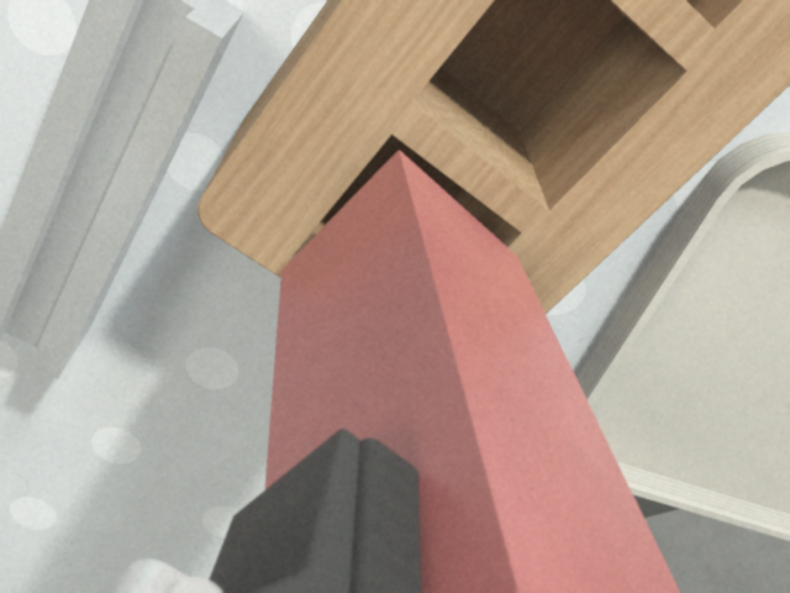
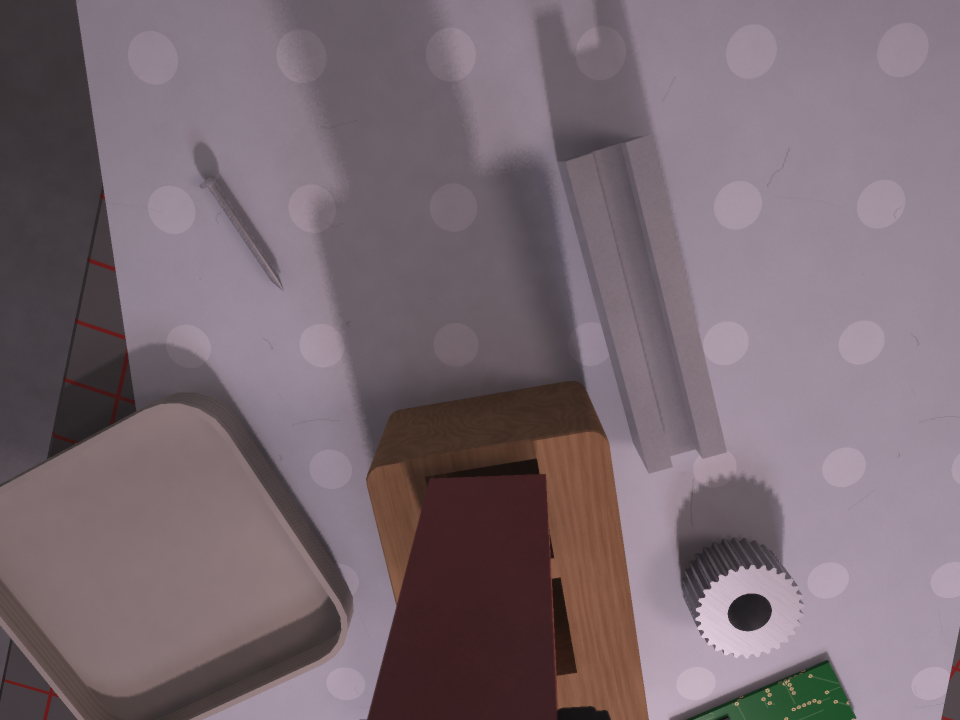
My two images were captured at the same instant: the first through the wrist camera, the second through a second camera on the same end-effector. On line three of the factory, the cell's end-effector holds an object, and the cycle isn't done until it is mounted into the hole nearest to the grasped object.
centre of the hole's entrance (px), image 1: (405, 244)
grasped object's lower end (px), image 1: (400, 263)
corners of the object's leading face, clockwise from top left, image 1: (398, 149), (517, 256), (402, 360), (281, 270)
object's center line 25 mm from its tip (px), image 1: (414, 330)
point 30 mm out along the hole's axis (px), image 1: (406, 323)
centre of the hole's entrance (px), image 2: (490, 518)
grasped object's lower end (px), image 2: (491, 526)
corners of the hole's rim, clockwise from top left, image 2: (425, 476), (536, 458), (554, 558), (446, 575)
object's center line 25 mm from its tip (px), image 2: (487, 579)
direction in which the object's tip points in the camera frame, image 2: [0.06, -0.35, 0.94]
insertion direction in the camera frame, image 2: [0.01, -0.27, 0.96]
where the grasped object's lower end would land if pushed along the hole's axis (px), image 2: (491, 514)
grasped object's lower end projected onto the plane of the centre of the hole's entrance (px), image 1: (400, 246)
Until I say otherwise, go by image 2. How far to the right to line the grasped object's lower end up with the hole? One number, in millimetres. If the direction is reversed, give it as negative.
-0.3
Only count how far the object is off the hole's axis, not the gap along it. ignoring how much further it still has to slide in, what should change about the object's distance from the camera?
make it farther
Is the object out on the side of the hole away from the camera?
No
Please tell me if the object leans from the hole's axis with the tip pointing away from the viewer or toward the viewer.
toward
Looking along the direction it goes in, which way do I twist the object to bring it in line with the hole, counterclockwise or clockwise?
Twist it 6° counterclockwise.
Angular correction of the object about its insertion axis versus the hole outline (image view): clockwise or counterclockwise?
counterclockwise
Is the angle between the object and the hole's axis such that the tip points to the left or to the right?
right
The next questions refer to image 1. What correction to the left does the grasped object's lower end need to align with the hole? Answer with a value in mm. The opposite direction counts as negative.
-1.0
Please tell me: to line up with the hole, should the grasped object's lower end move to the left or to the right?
right
